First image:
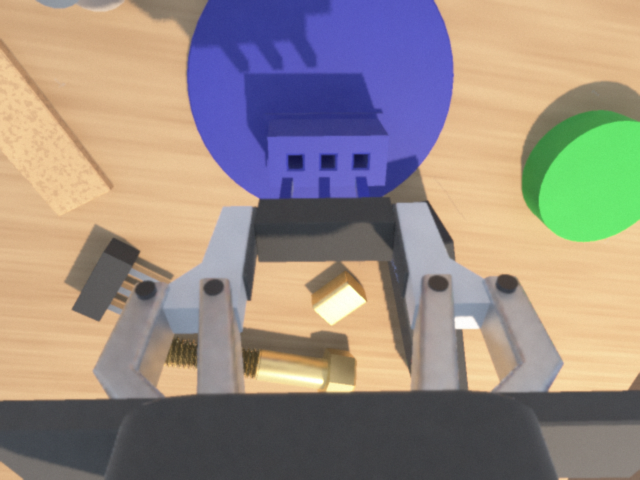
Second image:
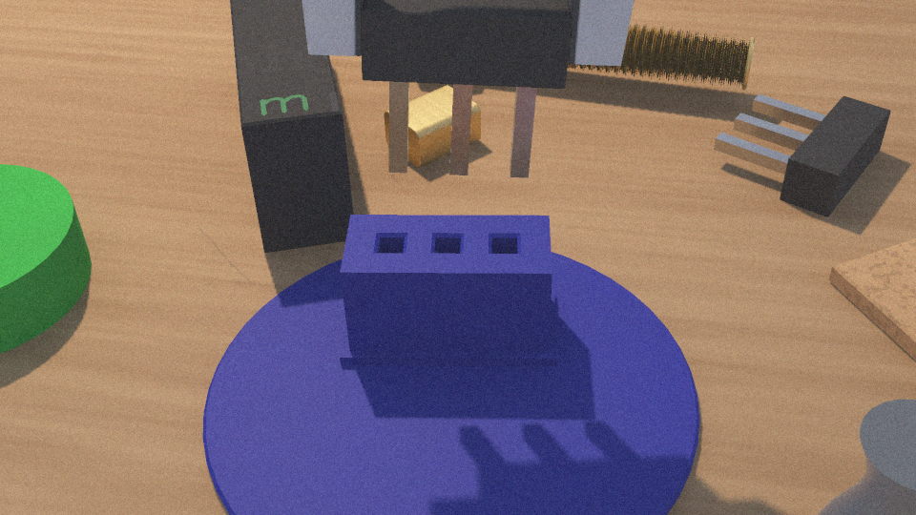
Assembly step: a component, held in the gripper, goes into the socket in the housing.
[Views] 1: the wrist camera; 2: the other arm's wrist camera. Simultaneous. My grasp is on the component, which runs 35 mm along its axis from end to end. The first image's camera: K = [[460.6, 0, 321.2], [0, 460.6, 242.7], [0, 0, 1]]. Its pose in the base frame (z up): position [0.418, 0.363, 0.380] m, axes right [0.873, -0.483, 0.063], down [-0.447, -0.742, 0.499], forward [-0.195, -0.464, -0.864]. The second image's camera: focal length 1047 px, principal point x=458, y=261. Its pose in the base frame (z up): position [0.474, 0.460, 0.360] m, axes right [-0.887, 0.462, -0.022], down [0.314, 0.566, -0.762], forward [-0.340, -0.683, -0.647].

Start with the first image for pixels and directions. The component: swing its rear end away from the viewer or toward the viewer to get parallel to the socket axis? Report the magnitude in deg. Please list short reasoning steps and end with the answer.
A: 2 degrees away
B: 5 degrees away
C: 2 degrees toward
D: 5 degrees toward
If it were straight, the component would be seen about 23° from end-on
It's seen about 28° from end-on
Its rear end leans 28 - 23 = 5° away from the viewer, so its leading end points toward the viewer
Final answer: D
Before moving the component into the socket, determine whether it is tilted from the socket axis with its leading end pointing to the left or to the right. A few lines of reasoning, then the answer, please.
Leading end at x=324, y=181
30 mm back along its center line: x=324, y=232
If it were straight, that would be at x=331, y=223
The difference has a component of 8.5 px to the left
At about 3.63 px/mm, that's 8.5 / 3.63 = 2.3 mm
Its rear end leans asin(2.3 / 30) = 4° that way, so its leading end points to the right
Final answer: Right
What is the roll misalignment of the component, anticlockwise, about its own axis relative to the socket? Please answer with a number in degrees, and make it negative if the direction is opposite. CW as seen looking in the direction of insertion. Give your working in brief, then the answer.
Across its leading end, its midline runs from x=282, y=182 to x=366, y=181
Matched to the socket, that would run from x=282, y=181 to x=366, y=182
So it's rolled about 2° anticlockwise
Final answer: 2
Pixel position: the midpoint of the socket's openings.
x=328, y=162
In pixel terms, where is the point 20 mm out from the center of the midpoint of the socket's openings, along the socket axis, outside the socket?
x=332, y=183
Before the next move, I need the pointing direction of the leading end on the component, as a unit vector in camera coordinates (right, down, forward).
[0.00, -0.58, 0.82]
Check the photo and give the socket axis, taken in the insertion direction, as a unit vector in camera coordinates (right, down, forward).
[-0.06, -0.50, 0.86]
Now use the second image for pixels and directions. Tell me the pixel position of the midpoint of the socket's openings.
x=447, y=243
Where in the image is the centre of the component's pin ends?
x=458, y=170
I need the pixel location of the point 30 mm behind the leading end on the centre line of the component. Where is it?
x=465, y=28
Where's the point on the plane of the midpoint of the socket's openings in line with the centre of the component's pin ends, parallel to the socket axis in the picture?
x=460, y=242
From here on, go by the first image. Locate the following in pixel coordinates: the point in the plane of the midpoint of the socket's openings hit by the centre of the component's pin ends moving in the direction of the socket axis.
x=320, y=162
